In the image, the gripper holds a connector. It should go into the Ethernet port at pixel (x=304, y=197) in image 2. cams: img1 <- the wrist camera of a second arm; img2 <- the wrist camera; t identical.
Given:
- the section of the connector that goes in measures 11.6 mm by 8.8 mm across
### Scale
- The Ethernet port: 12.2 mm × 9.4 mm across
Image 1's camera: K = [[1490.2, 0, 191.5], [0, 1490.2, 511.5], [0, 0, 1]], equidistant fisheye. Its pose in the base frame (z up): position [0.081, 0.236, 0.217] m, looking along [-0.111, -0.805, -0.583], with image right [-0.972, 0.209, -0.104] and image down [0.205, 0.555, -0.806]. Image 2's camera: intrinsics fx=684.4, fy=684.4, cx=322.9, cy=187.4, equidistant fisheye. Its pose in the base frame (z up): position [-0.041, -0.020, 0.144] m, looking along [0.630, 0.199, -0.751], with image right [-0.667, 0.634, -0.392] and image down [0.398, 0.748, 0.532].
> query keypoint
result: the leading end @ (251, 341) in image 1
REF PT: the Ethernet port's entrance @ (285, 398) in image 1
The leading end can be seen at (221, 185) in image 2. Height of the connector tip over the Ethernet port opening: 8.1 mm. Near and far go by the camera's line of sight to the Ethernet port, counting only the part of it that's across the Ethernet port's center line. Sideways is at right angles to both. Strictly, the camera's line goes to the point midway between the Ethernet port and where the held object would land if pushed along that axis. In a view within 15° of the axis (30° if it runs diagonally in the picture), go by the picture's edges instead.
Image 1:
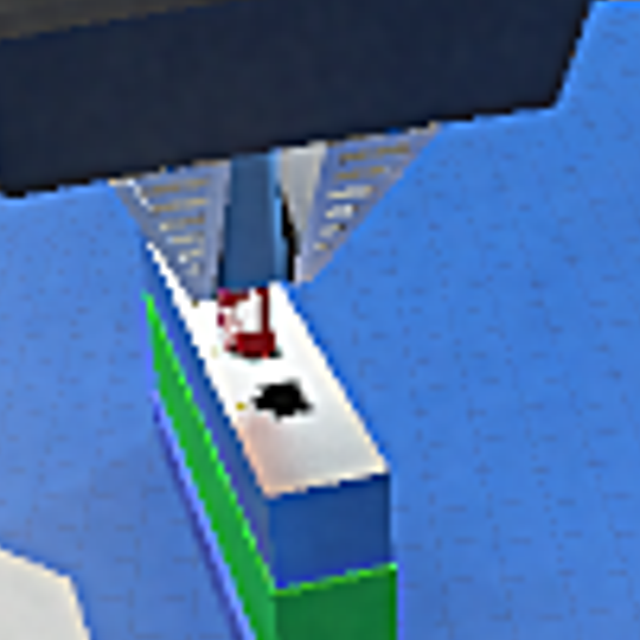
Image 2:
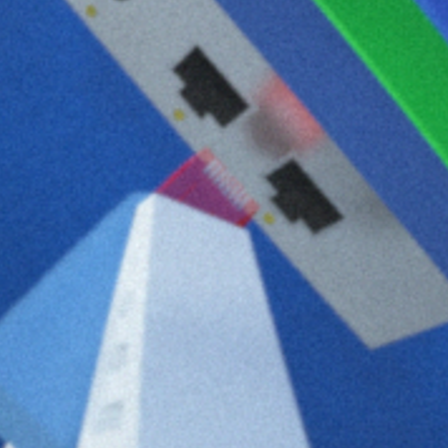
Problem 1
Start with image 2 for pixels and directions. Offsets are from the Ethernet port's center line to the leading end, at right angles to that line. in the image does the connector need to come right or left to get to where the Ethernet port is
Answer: right

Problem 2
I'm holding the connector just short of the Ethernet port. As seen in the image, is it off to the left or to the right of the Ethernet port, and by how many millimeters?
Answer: To the left, 10.6 mm

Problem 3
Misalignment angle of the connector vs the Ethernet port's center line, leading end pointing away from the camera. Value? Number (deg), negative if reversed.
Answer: 0

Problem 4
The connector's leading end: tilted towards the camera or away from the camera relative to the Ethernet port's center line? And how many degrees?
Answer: 0°

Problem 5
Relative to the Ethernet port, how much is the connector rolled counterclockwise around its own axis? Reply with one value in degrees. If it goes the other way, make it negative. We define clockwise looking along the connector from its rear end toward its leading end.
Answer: 0

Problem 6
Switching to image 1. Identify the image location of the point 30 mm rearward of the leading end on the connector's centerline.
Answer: (238, 199)

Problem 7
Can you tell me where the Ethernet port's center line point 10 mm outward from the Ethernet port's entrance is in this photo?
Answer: (281, 353)

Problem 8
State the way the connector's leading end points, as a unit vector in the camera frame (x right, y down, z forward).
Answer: [0.09, 0.81, 0.58]

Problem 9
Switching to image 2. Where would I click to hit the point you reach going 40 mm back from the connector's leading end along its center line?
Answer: (47, 378)

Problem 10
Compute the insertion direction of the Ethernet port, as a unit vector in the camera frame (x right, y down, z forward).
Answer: [0.39, -0.53, 0.75]

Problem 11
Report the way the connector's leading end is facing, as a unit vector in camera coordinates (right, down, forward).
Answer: [0.38, -0.53, 0.76]

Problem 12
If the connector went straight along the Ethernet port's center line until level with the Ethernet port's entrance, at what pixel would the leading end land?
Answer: (247, 157)

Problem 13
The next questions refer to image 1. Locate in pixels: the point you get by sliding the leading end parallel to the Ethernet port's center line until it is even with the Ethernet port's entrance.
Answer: (254, 377)
